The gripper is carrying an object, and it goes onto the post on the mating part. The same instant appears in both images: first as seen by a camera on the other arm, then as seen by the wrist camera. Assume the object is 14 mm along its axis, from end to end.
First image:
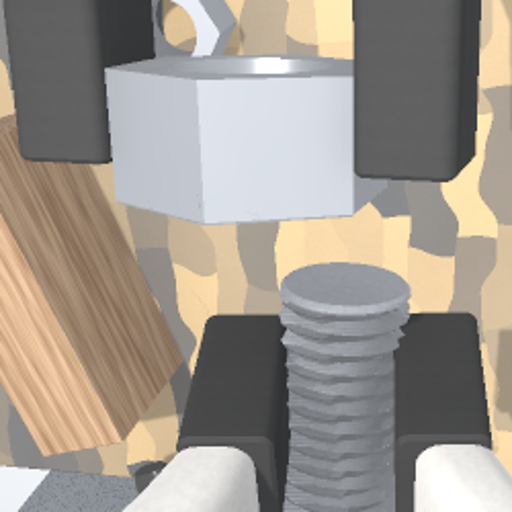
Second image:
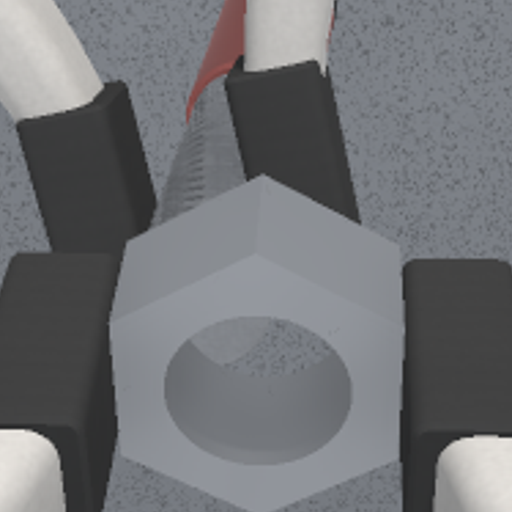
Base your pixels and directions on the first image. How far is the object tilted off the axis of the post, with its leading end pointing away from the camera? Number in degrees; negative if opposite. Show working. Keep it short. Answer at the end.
If it were straight, the object would be seen about 74° from end-on
It's seen about 78° from end-on
Its rear end leans 78 - 74 = 4° farther from the camera, so its leading end points closer to the camera
Answer: -4
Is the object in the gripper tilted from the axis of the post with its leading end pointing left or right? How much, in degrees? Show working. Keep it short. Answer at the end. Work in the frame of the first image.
Leading end at (256, 196)
10 mm back along its center line: (252, 101)
If it were straight, that would be at (256, 102)
The difference has a component of 3.6 px left
At about 9.64 px/mm, that's 3.6 / 9.64 = 0.4 mm
Its rear end leans asin(0.4 / 10) = 2° that way, so its leading end points right
Answer: right, 2°
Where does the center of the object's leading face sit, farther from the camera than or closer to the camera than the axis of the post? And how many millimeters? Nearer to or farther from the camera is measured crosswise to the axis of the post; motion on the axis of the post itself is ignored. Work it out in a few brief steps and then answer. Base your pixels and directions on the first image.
The first image: leading end at (256, 196), post at (345, 283)
The second image: leading end at (264, 306), post at (198, 309)
Let g be the gap along the axis, d the offset away from the first image's camera, and s the offset to the right in the first image
s ≈ -10.2 mm
In the first image it looks 9.0 mm out along the axis: 0.94 g + 0.35 d + 0.01 s = 9.0
In the second image it looks 6.1 mm across the axis (right is positive): 0.52 d - 0.85 s = 6.1
Solving: g = 11.5 mm, d = -4.9 mm
Answer: closer, 4.9 mm
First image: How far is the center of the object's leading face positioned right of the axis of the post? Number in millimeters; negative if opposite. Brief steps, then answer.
Leading end at (256, 196), post at (345, 283)
Gap along the axis ≈ 11.6 mm
Pushed straight on, it lands at (256, 296)
Its miss has a component of 89.2 px left
Scale that way ≈ 8.71 px/mm
Offset = 89.2 / 8.71 = 10.2 mm
Answer: -10.2
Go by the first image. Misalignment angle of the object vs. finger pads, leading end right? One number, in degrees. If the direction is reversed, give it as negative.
0
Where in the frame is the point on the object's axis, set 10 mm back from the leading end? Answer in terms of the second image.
(259, 369)
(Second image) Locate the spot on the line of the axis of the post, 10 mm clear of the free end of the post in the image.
(184, 361)
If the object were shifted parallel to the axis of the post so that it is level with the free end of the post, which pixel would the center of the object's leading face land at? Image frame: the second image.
(276, 249)
